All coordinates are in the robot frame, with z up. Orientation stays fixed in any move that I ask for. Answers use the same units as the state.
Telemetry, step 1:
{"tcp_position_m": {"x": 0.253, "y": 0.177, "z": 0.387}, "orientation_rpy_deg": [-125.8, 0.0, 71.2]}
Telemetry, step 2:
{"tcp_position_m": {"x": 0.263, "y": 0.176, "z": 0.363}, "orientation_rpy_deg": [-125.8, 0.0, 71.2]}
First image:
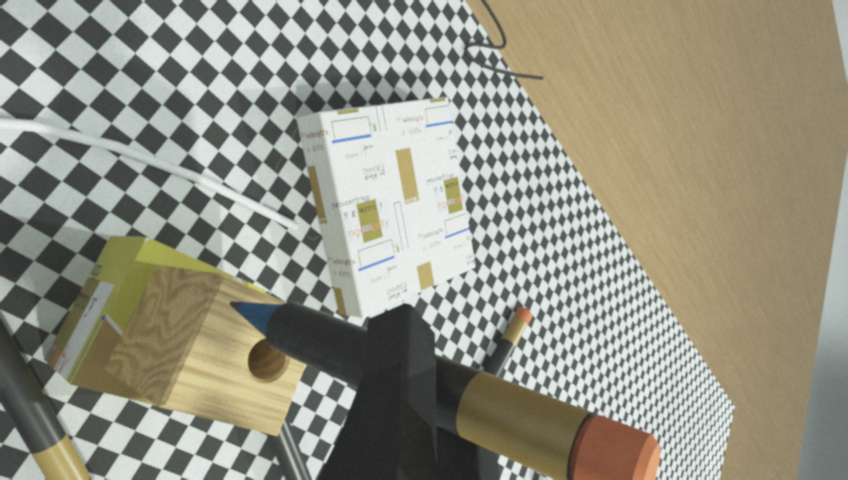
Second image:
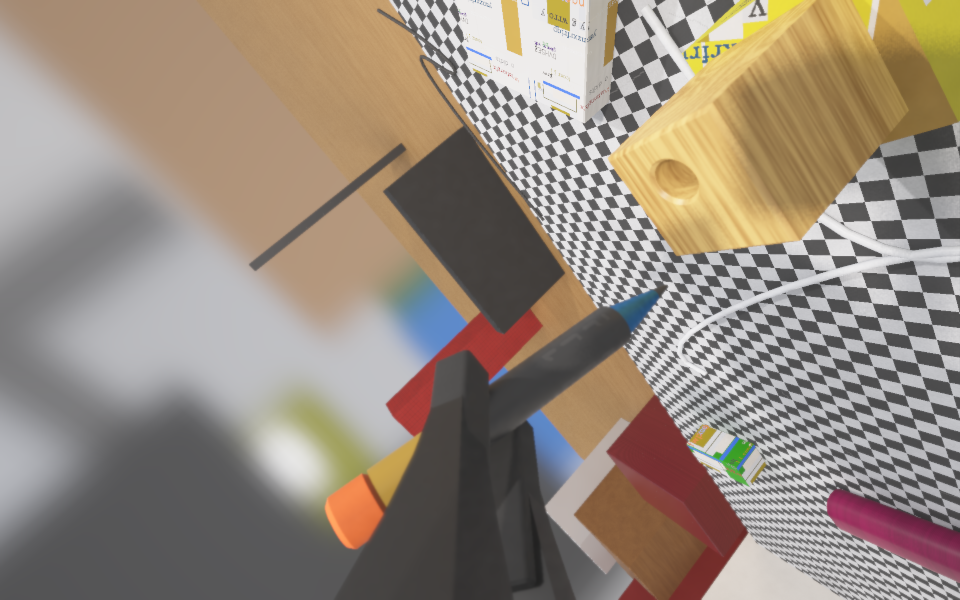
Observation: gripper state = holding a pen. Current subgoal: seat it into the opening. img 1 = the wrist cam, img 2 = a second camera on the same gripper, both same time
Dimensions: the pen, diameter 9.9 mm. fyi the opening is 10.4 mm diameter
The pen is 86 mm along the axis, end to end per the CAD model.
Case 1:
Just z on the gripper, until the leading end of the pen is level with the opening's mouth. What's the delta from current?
{"x": 0.000, "y": 0.000, "z": -0.011}

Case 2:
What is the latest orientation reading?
[-125.8, 0.0, 71.2]
